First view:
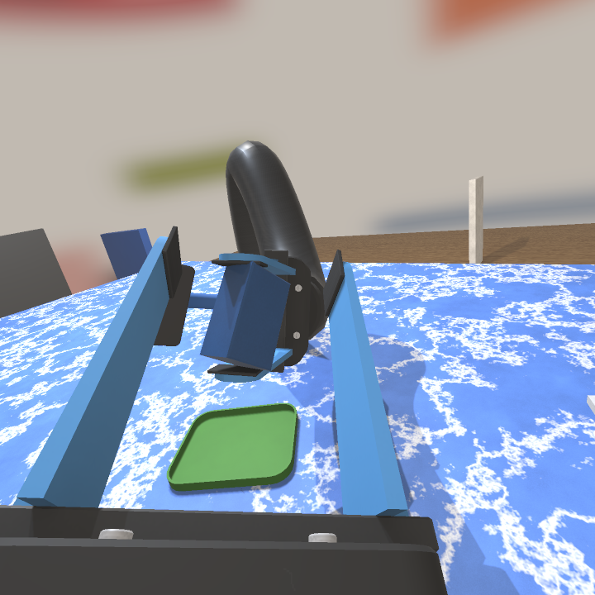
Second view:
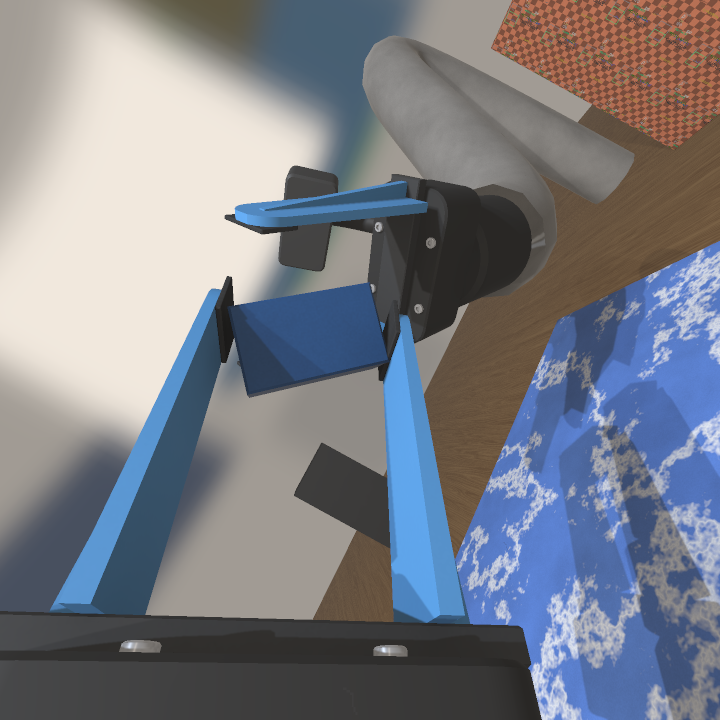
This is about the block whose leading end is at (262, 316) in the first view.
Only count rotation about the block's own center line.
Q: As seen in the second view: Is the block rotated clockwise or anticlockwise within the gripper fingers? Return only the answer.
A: anticlockwise
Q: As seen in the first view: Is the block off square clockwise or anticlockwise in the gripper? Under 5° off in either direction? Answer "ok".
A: clockwise
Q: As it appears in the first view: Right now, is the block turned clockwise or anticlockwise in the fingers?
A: clockwise
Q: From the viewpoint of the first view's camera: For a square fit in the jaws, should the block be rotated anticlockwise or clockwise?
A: anticlockwise
